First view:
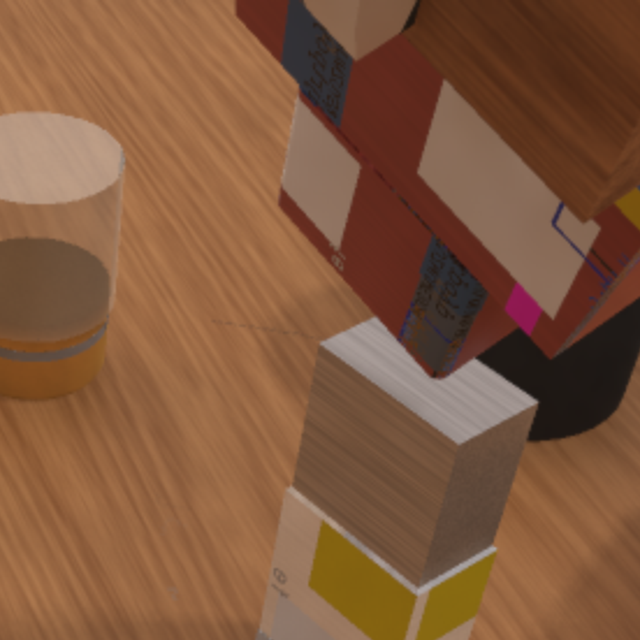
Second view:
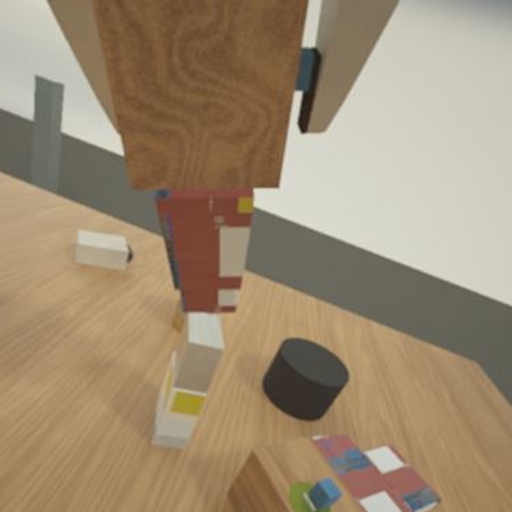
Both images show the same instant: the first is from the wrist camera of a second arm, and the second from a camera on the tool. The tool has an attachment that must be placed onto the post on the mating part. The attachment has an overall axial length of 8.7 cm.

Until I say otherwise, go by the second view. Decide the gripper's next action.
Tilt the attachment's tail end 14 degrees right and 23 degrees farther from the camera, pivoting on its leading end. Move the attachment 4.5 mm right and 1.9 mm closer to the camera. Then slide it straight on.
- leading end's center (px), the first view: (419, 245)
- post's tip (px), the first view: (427, 372)
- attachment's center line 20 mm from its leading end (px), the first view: (453, 150)
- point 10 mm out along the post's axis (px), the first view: (443, 308)
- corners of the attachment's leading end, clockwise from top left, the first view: (272, 200), (403, 112), (570, 291), (435, 385)
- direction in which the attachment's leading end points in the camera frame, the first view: [0.05, 0.29, 0.96]
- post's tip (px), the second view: (205, 328)
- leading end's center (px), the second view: (209, 284)
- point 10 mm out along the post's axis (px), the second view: (212, 308)
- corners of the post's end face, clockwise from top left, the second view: (188, 309), (219, 316), (224, 349), (189, 341)
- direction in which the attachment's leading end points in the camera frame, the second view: [0.02, 0.62, 0.79]
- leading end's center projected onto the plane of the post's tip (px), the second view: (196, 322)
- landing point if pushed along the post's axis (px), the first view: (389, 371)
